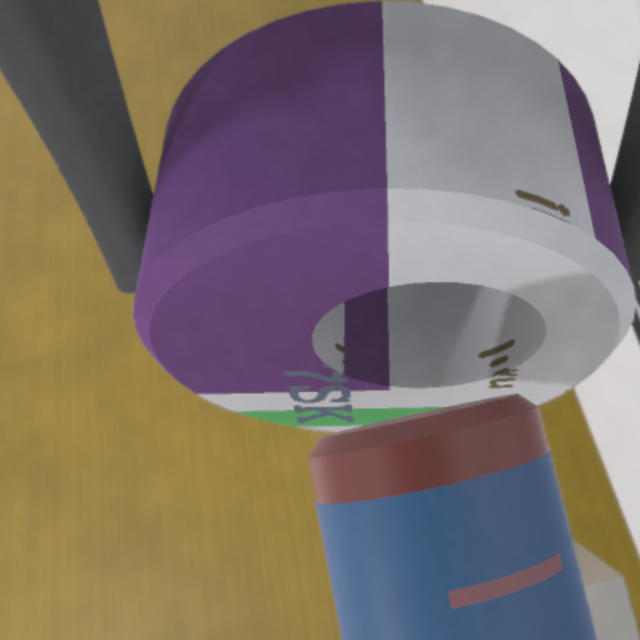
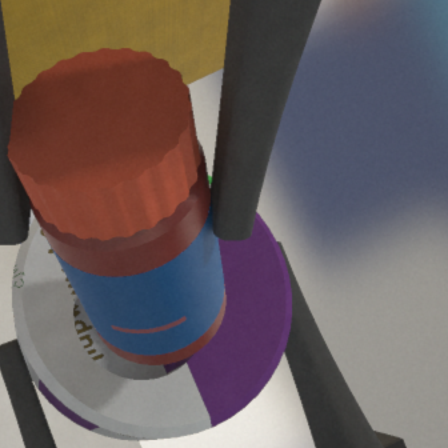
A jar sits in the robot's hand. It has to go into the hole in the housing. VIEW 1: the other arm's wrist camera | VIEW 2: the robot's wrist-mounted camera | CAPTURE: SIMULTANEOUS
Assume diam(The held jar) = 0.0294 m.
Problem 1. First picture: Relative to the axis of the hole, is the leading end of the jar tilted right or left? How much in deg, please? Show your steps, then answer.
Leading end at (418, 415)
20 mm back along its center line: (455, 579)
If it were straight, that would be at (427, 585)
The difference has a component of 29.1 px right
At about 8.59 px/mm, that's 29.1 / 8.59 = 3.4 mm
Its back end leans asin(3.4 / 20) = 10° that way, so its leading end points left
=> 10° left
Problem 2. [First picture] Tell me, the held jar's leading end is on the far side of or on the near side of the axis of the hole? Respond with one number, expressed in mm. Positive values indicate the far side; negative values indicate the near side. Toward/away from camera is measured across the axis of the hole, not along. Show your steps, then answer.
The first picture: leading end at (418, 415), hole at (428, 342)
The second picture: leading end at (159, 305), hole at (140, 311)
Let g be the gap along the axis, d the offset away from the first picture's camera, and s the offset to the right in the first picture
s ≈ -1.8 mm
In the first picture it looks 9.1 mm out along the axis: 0.9 g + 0.44 d = 9.1
In the second picture it looks 2.4 mm across the axis (right is positive): -0.89 d - 0.45 s = 2.4
Solving: g = 11.0 mm, d = -1.8 mm
=> -1.8
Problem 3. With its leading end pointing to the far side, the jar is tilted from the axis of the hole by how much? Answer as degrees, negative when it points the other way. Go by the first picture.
-22
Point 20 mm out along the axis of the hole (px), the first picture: (437, 489)
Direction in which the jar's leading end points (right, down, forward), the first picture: [-0.21, -0.96, 0.18]
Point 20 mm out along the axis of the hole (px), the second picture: (155, 292)
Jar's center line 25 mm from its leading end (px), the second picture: (139, 245)
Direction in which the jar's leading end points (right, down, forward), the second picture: [0.19, 0.54, 0.82]
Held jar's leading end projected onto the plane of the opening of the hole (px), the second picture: (150, 315)
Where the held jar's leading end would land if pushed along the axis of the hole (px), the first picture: (415, 336)
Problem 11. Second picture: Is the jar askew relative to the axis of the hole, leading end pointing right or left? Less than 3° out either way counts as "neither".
Right
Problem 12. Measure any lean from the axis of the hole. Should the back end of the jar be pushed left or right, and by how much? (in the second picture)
Right, 18°
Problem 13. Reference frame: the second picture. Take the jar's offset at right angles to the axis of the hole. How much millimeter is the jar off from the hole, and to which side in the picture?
2.4 mm to the right
